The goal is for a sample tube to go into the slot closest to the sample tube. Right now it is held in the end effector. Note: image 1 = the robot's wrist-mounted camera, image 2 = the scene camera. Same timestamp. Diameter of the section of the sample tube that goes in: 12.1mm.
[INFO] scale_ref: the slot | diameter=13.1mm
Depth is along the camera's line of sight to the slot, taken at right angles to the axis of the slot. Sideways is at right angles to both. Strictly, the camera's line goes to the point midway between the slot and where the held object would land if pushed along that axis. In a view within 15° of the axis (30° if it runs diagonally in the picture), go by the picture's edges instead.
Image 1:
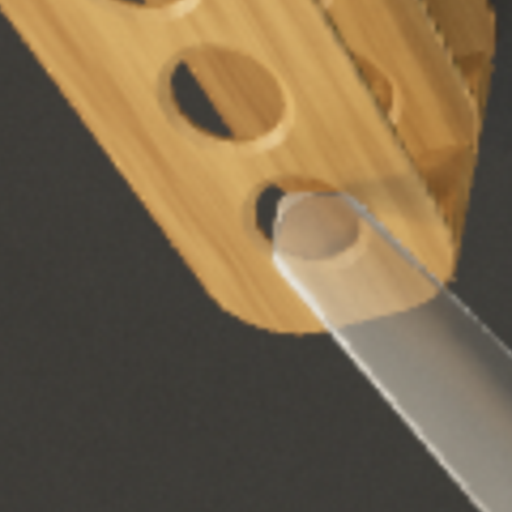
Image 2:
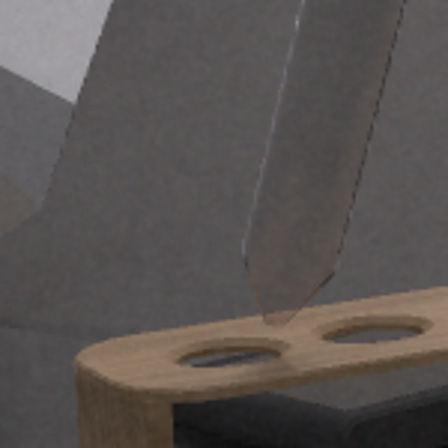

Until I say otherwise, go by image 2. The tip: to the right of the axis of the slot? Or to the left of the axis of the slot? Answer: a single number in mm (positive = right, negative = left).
6.0
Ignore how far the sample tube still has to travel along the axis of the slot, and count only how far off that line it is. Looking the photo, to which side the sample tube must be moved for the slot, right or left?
Left
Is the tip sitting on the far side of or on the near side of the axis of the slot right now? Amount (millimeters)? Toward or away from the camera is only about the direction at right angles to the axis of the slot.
Far side, 0.3 mm
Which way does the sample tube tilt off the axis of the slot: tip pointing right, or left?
Left
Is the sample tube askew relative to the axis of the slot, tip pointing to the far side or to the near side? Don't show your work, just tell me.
Far side
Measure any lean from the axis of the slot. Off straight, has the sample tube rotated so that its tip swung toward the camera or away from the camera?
Away from the camera
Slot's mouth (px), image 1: (306, 224)
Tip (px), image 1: (291, 205)
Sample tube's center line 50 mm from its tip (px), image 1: (467, 396)
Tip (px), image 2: (275, 318)
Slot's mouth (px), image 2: (227, 351)
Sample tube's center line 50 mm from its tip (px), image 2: (350, 18)
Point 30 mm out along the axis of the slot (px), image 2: (216, 114)
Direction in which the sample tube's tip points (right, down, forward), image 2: [-0.28, 0.79, 0.55]
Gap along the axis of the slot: 3.7 mm
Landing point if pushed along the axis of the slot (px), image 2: (276, 347)
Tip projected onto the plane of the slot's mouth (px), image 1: (296, 185)
